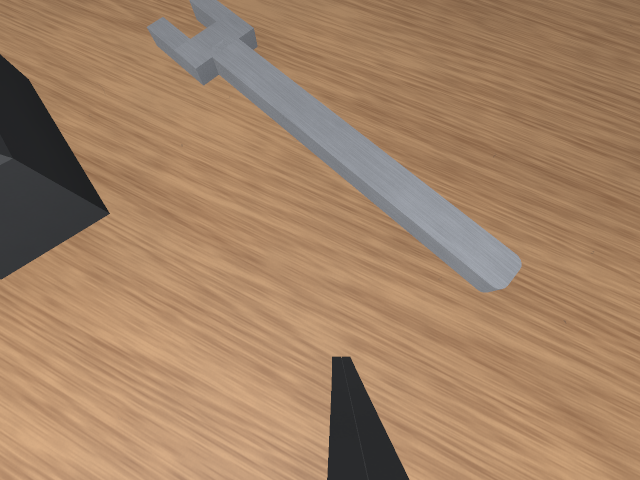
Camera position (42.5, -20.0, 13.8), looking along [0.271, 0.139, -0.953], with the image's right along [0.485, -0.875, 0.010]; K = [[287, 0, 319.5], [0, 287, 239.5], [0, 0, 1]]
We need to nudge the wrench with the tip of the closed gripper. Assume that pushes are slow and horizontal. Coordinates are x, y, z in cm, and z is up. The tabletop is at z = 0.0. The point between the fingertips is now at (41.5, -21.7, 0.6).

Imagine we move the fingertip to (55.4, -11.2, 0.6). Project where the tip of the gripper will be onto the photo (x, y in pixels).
(293, 61)

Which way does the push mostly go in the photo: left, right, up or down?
up

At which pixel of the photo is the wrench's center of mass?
(303, 117)

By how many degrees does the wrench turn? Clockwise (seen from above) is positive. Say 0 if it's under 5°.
0
